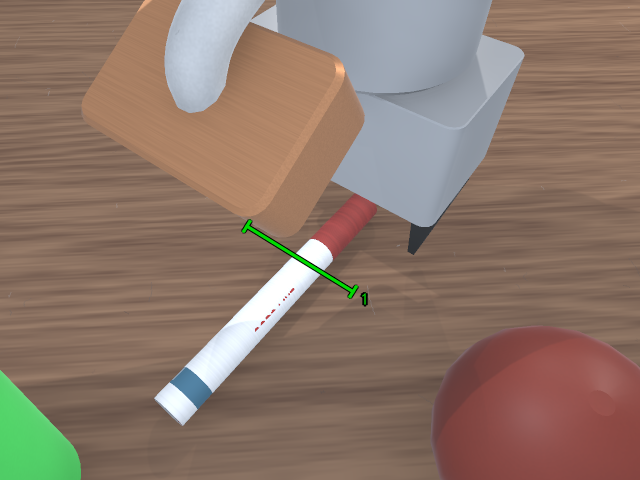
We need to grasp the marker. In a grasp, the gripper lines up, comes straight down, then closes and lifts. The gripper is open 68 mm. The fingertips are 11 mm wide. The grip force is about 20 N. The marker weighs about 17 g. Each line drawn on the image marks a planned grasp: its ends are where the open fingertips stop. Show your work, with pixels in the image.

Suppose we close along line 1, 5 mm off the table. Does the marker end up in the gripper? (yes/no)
Open fingertips: (246, 226) and (353, 291)
Way in: clear.
The fingers overlap it by 11 mm from their tips.
Width at the pads: 16 mm
Once gripped, the pads press on it head-on.
Weight: about 17 g
Center of mass: (282, 291), 22 mm horizontally from the middle of where it's gripped
The pads can hold that.
Answer: yes
